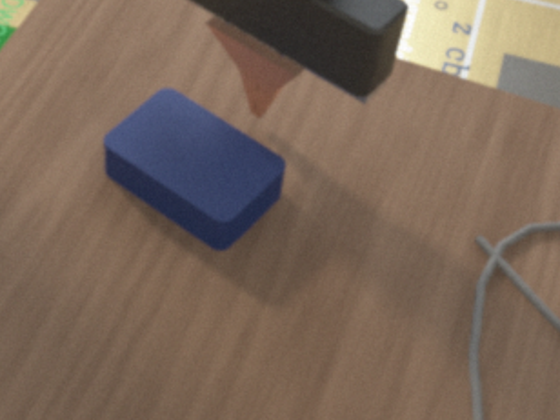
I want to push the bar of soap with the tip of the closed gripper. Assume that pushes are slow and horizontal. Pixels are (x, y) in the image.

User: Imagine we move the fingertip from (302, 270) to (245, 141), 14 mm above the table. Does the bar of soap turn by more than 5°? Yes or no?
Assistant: Yes
